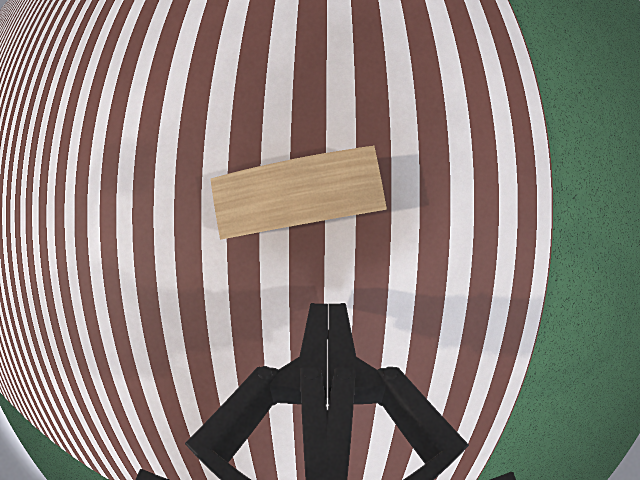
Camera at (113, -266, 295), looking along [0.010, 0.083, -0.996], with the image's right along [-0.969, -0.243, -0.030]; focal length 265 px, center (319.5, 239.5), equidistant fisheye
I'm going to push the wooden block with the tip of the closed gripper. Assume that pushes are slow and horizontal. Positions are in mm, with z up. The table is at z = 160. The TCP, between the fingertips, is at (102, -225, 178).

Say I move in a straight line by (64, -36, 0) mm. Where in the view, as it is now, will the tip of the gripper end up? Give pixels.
(214, 203)

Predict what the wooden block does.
It slides, and turns clockwise by about 25° (seen from above).
